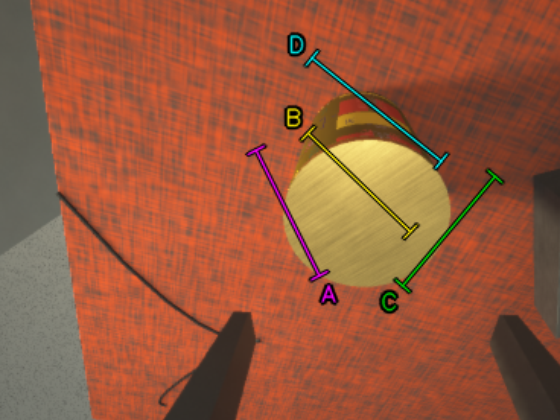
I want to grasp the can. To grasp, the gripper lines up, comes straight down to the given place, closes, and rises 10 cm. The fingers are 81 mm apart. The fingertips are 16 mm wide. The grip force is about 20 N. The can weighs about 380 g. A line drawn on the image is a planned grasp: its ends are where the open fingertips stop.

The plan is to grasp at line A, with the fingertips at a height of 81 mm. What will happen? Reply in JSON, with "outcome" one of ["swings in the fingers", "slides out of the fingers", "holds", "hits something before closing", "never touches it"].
{"outcome": "slides out of the fingers"}
